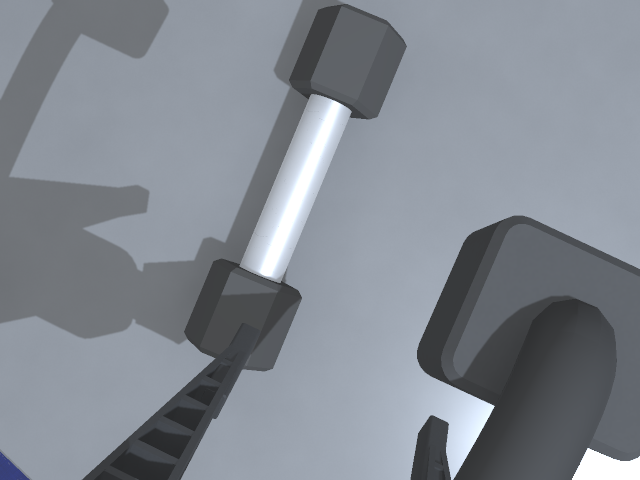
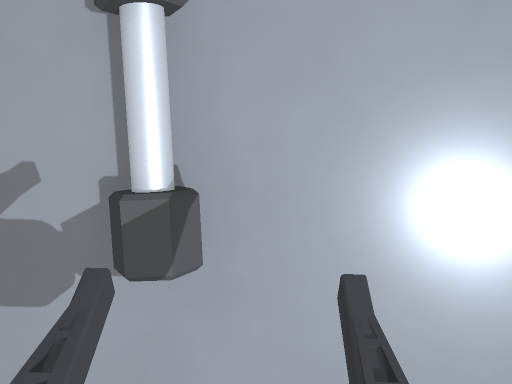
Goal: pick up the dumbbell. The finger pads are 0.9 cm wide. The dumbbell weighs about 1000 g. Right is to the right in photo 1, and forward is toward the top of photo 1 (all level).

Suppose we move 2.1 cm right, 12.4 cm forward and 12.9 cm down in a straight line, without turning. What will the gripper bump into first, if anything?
The dumbbell
